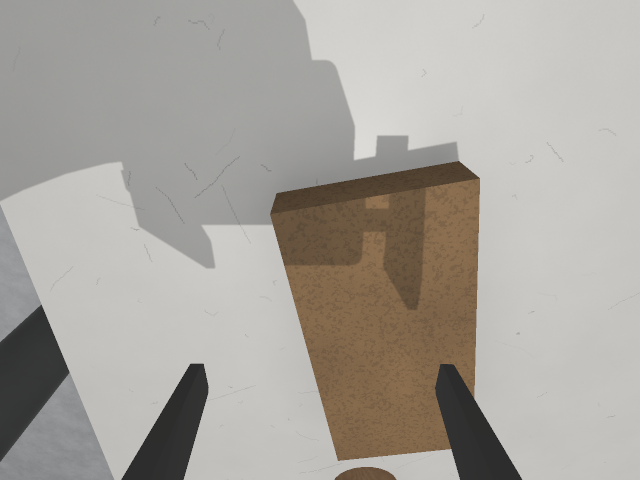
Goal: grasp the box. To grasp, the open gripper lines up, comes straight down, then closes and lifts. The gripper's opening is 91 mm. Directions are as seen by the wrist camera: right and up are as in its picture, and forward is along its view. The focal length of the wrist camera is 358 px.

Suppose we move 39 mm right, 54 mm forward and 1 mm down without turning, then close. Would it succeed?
No.

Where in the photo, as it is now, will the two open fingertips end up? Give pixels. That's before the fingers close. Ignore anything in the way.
(309, 339) and (477, 339)

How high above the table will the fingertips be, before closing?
13 mm
